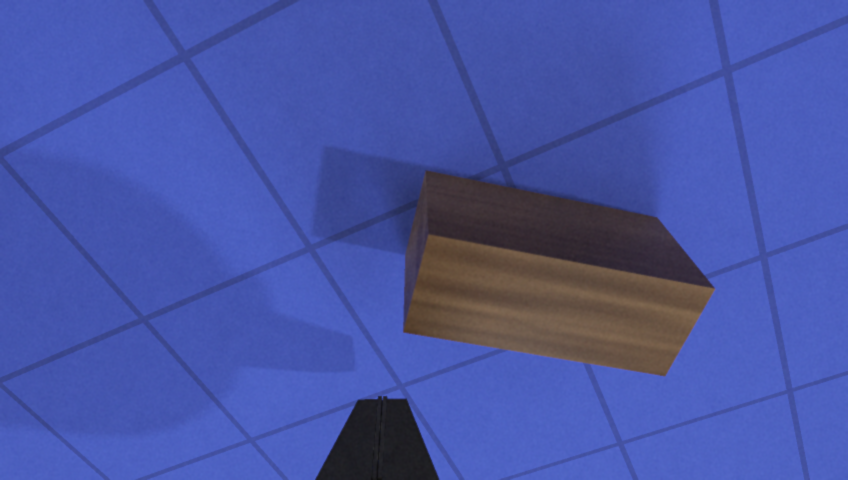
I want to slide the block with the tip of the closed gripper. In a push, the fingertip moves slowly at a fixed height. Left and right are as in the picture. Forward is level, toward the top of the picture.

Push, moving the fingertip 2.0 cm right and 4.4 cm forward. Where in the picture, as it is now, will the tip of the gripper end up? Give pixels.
(472, 259)

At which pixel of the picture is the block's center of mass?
(541, 269)

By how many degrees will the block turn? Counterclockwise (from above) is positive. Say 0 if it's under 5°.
-32

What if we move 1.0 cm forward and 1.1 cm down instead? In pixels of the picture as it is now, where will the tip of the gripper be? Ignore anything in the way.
(384, 353)

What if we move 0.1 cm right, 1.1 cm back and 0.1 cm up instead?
(390, 446)
